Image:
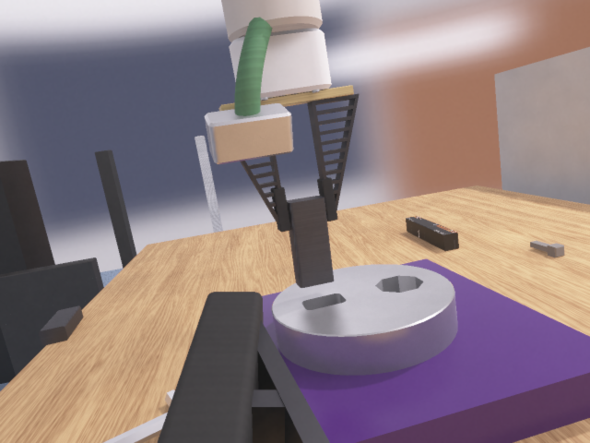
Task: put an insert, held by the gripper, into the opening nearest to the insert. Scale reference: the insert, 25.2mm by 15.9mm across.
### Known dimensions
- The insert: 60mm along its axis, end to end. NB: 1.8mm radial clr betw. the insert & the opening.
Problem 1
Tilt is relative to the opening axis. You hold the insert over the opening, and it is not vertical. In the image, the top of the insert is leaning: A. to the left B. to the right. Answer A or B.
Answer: B
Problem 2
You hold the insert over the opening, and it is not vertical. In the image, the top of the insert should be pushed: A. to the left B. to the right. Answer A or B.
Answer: A
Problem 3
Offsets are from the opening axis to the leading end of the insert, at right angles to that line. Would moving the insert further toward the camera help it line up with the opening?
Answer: Yes
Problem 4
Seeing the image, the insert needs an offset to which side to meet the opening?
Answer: The right
